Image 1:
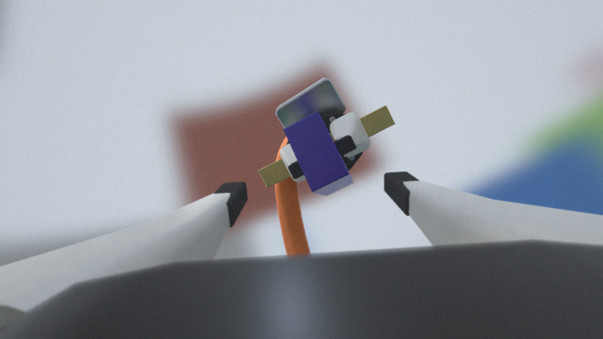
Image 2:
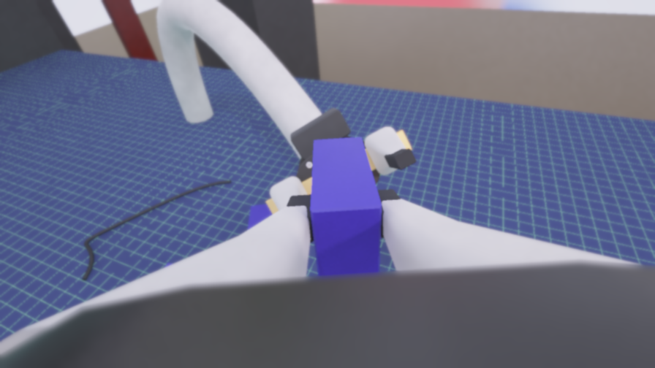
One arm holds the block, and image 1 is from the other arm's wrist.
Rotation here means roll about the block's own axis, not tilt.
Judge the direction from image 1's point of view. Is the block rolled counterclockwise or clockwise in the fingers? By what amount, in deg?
0.0°
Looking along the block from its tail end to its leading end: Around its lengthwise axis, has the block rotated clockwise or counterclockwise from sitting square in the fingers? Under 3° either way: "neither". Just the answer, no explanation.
neither
